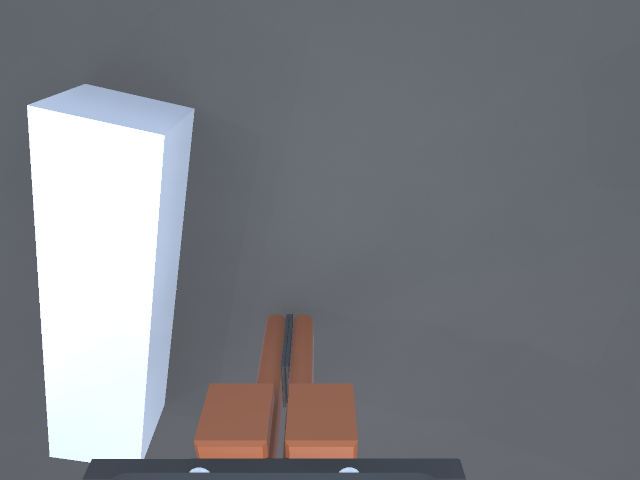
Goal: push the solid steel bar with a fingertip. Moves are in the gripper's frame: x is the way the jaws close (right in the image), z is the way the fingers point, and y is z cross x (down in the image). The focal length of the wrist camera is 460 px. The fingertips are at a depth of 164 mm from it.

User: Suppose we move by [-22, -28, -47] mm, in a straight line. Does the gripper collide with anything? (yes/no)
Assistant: no
